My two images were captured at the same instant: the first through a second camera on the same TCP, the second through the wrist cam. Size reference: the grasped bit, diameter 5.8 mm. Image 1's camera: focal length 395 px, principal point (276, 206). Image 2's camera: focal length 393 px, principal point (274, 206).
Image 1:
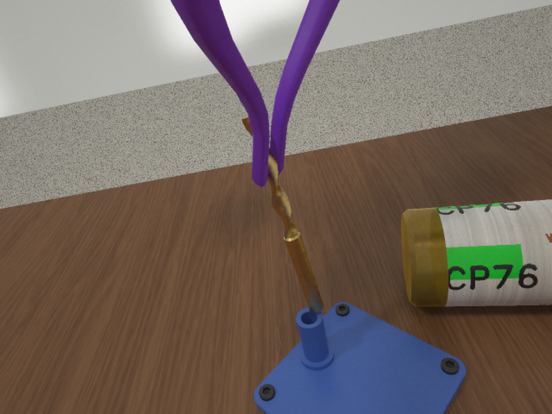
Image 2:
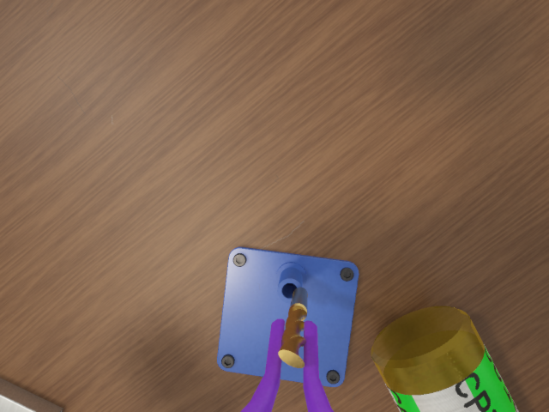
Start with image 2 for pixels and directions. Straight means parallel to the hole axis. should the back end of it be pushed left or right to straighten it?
right
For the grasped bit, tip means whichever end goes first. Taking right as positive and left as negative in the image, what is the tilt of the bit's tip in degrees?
2°
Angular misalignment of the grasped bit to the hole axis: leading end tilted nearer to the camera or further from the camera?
Further
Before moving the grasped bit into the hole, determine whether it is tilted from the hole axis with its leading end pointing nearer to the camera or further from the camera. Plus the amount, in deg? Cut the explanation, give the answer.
Further, 7°
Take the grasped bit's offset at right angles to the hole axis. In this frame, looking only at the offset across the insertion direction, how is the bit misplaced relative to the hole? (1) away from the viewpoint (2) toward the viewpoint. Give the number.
1
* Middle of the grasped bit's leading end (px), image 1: (316, 308)
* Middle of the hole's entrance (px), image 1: (309, 317)
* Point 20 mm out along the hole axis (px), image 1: (301, 279)
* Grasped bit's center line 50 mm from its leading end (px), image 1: (278, 197)
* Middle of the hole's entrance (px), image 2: (289, 290)
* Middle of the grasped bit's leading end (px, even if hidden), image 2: (300, 294)
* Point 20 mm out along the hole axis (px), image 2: (288, 306)
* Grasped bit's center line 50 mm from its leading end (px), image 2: (296, 324)
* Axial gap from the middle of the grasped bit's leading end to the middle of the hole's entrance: 0.1 cm
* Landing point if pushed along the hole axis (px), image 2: (300, 293)
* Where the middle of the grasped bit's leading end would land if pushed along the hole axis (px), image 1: (317, 310)
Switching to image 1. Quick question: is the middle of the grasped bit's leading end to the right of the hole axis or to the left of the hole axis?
Right
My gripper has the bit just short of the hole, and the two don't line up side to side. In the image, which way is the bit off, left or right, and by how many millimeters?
Right, 3 mm
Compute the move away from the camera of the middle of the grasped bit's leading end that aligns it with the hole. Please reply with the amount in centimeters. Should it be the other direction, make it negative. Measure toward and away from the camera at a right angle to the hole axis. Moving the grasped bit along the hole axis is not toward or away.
-0.3
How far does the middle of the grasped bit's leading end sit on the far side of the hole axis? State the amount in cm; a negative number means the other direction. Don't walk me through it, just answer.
0.3
